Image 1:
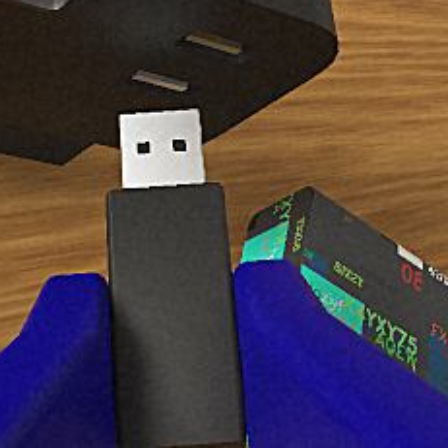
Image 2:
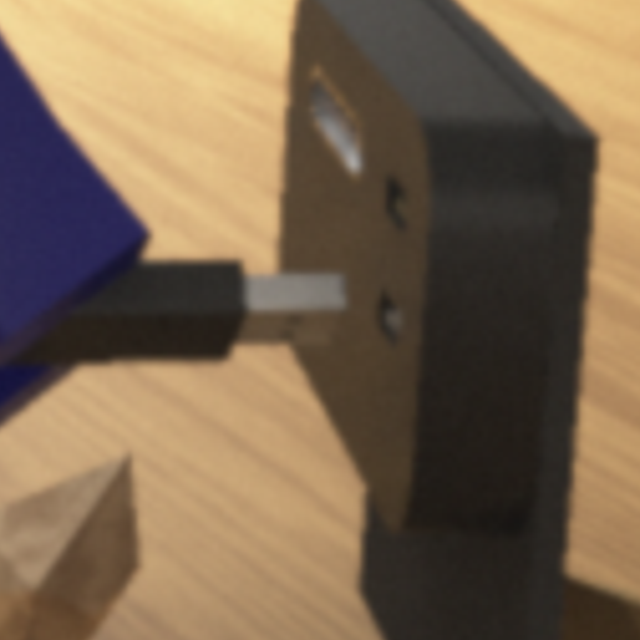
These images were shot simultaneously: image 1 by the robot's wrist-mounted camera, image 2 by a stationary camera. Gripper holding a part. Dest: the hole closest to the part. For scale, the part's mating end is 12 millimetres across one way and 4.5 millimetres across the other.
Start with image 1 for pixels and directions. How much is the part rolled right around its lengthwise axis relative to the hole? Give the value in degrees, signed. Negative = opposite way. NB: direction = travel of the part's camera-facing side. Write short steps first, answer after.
Across its tip, its midline runs from (119, 119) to (198, 113)
Matched to the hole, that would run from (126, 109) to (191, 123)
So it's rolled about 37° left
=> -37
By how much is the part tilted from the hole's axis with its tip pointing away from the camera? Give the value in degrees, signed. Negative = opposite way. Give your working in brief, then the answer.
Tip at (159, 116)
30 mm back along its center line: (173, 321)
If it were straight, that would be at (172, 319)
The difference has a component of 2.2 px away from the camera
At about 2.07 px/mm, that's 2.2 / 2.07 = 1.1 mm
Its tail end leans asin(1.1 / 30) = 2° that way, so its tip points towards the camera
=> -2
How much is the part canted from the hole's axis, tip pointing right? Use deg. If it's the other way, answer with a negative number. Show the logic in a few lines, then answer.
Tip at (159, 116)
30 mm back along its center line: (173, 321)
If it were straight, that would be at (172, 319)
The difference has a component of 0.7 px right
At about 7.36 px/mm, that's 0.7 / 7.36 = 0.1 mm
Its tail end leans asin(0.1 / 30) = 0° that way
=> 0
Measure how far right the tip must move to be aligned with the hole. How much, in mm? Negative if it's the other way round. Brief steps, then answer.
Tip at (159, 116), hole at (163, 85)
Gap along the axis ≈ 5.9 mm
Pushed straight in, it lands at (157, 81)
Its miss has a component of 6.1 px left
Scale that way ≈ 6.45 px/mm
Offset = 6.1 / 6.45 = 0.9 mm
=> 0.9
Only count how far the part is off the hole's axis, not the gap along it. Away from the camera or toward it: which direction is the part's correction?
Away from the camera.
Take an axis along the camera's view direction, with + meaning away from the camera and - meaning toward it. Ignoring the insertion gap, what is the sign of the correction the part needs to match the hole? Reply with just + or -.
+
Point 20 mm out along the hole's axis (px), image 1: (172, 209)
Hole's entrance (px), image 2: (388, 318)
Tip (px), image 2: (336, 309)
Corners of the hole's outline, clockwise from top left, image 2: (380, 284), (399, 312), (396, 352), (378, 323)
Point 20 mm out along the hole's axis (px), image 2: (219, 315)
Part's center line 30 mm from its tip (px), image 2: (83, 313)
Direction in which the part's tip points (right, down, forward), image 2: [0.99, -0.01, 0.16]
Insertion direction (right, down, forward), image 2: [0.99, 0.02, 0.15]
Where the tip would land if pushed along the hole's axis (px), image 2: (386, 309)
